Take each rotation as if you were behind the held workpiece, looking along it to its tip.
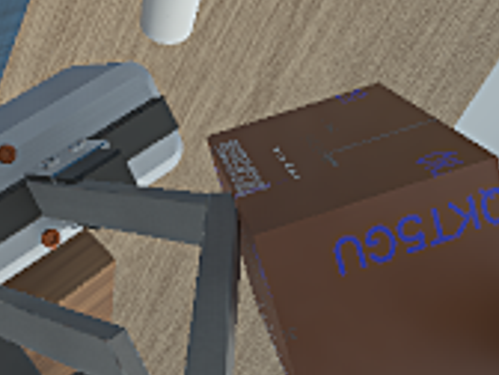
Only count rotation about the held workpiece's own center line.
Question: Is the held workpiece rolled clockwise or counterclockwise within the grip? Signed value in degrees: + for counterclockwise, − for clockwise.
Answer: 16
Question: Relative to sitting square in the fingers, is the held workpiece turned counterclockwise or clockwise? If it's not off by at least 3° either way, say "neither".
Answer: counterclockwise
